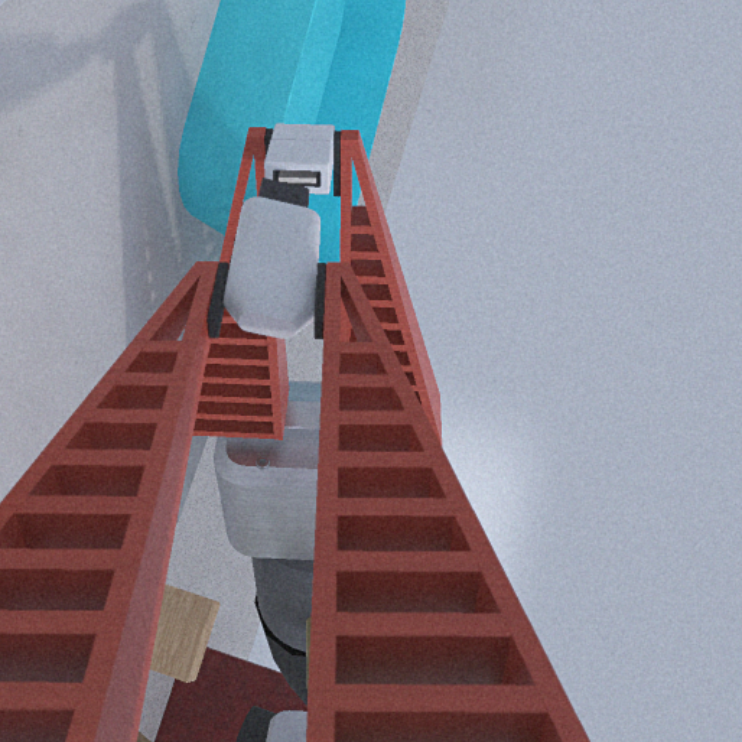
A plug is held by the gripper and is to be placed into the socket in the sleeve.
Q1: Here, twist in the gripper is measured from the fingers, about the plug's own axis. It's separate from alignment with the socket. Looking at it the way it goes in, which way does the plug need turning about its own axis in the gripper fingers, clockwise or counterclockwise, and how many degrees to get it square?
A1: 15° counterclockwise
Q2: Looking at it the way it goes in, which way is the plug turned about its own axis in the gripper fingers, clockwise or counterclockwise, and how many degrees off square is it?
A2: 15° clockwise
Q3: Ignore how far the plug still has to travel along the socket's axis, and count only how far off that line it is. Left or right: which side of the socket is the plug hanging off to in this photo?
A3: left
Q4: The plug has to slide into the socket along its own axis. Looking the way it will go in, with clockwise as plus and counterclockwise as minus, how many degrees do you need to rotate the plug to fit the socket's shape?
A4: -15°
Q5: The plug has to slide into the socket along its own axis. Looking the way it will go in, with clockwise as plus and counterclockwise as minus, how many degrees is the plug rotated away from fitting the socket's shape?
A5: +15°
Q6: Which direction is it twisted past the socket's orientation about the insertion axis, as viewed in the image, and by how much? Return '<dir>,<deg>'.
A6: clockwise,15
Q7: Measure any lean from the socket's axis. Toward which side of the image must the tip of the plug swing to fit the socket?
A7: Right
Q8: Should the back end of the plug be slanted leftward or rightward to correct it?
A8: It should be slanted leftward.
